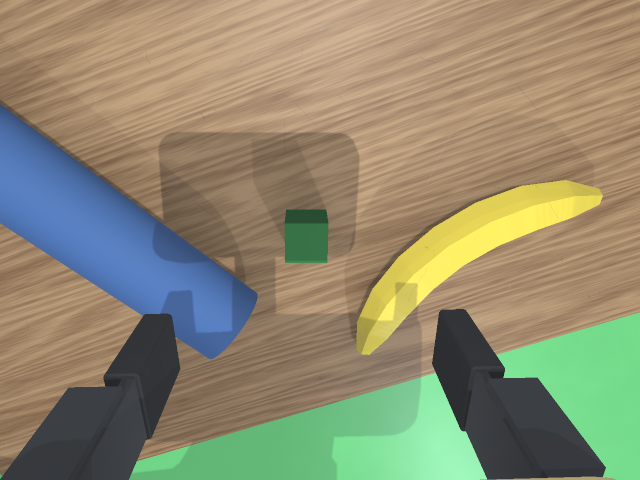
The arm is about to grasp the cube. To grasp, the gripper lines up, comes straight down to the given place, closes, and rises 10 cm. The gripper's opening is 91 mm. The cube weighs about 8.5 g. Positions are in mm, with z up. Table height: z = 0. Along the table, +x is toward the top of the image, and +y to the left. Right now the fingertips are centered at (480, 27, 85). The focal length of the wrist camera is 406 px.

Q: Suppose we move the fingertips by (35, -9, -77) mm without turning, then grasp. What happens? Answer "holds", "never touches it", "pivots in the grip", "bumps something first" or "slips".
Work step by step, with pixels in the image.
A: Open fingertips: (231, 187) and (415, 186)
Their height above the table: 8 mm
Way in: clear.
Between the pads: nothing. They close 4 mm to the side of it.
Answer: never touches it

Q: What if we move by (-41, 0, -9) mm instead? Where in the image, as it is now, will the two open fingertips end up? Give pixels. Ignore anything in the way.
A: (196, 410) and (417, 405)

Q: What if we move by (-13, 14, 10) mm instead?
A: (132, 394) and (400, 388)

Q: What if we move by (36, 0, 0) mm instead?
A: (161, 247) and (447, 244)

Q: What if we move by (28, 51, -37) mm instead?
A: (67, 231) and (293, 229)

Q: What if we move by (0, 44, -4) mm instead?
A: (53, 338) and (310, 334)

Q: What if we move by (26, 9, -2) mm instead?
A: (140, 274) and (414, 270)

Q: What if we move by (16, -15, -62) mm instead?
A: (243, 233) and (432, 231)
